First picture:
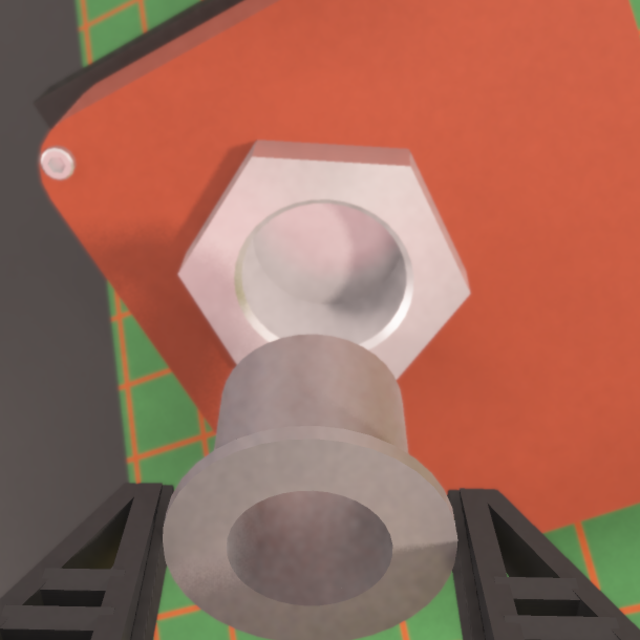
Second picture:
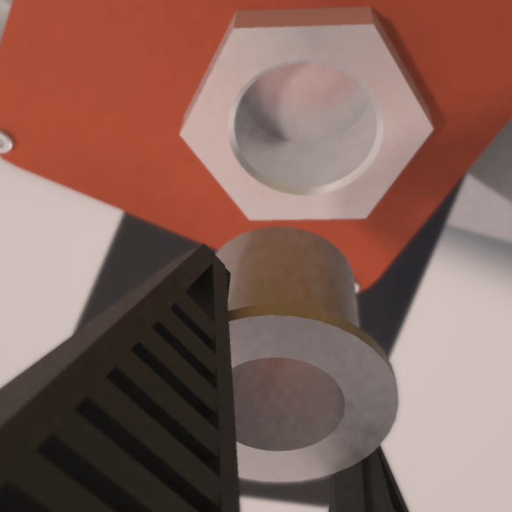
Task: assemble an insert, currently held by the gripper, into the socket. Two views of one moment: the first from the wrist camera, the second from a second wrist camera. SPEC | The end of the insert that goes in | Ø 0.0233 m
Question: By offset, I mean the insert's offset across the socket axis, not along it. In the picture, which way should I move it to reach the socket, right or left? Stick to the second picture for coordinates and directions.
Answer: right

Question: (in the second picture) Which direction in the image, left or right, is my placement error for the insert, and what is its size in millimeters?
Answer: Left, 4 mm

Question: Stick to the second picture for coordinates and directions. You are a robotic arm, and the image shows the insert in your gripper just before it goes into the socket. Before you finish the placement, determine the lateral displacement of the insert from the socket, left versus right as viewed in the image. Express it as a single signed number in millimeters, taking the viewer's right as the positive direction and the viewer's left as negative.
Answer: -4 mm

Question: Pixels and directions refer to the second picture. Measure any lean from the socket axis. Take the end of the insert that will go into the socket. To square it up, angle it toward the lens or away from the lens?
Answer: Toward the lens

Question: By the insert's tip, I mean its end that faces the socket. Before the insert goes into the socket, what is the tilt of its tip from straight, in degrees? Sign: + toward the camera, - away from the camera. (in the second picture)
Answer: -3.6°

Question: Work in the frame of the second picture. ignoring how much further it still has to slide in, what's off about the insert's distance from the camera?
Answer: it's too far

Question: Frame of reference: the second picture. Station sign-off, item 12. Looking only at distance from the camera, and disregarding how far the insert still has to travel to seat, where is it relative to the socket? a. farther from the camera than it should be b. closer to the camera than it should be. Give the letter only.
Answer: a

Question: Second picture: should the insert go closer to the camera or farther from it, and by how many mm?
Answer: closer to the camera, 2 mm
